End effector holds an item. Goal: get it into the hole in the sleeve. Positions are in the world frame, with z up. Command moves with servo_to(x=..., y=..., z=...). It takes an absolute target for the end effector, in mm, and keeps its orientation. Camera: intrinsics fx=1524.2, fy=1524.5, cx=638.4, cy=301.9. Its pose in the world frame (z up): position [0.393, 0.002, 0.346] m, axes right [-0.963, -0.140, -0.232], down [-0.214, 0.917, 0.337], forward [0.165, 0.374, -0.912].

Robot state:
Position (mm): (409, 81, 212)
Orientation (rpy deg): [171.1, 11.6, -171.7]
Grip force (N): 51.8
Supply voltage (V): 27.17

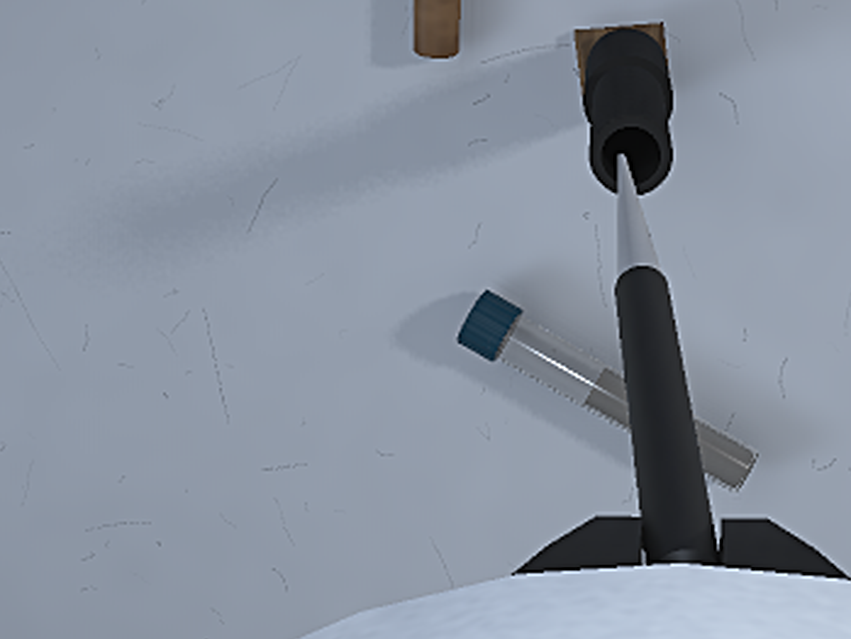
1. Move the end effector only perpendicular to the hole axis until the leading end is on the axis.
servo_to(x=407, y=85, z=212)
